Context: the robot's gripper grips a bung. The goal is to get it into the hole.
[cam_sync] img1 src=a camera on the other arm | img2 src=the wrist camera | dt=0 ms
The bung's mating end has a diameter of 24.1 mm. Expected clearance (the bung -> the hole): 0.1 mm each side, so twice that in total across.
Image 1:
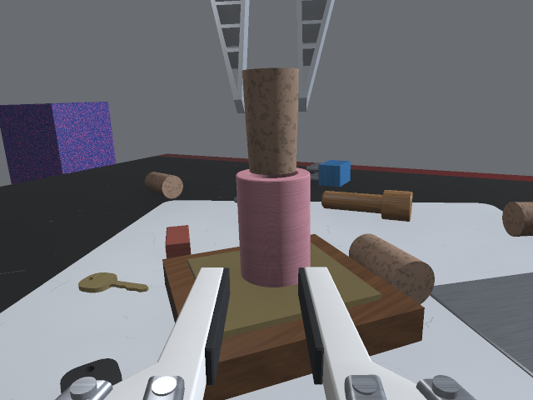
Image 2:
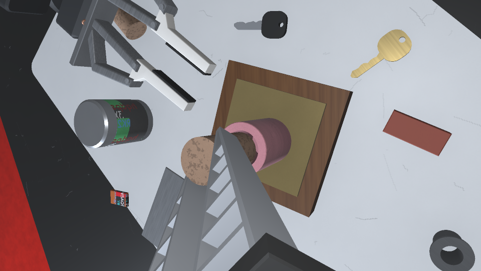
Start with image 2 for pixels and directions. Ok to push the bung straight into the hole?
Yes. It's lined up and straight, so guide it straight in.
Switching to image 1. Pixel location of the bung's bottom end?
[272, 170]
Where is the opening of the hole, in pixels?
[272, 173]
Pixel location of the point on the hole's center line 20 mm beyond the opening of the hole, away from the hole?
[271, 130]
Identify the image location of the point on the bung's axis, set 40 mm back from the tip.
[270, 83]
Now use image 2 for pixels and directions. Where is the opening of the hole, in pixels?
[240, 149]
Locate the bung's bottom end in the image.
[239, 149]
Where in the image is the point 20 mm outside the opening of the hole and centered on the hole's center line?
[226, 153]
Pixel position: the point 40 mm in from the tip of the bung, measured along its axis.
[206, 159]
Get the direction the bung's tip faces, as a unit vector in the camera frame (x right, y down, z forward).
[0.45, -0.10, 0.89]
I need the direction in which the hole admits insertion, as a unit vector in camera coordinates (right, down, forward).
[0.45, -0.09, 0.89]
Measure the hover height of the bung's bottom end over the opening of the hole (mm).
1 mm
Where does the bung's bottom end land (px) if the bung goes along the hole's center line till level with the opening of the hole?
[240, 149]
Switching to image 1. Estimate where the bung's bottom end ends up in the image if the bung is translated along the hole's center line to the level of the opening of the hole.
[272, 173]
